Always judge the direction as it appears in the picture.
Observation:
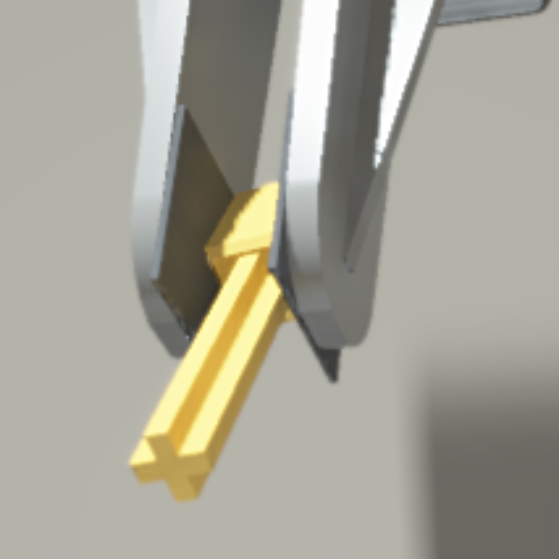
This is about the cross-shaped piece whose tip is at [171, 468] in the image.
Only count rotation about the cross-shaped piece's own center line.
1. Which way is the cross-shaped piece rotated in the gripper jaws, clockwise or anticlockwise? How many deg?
8 degrees anticlockwise
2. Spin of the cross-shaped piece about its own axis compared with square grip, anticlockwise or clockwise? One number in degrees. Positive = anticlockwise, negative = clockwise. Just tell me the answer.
8
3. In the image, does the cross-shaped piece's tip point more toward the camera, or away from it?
Toward
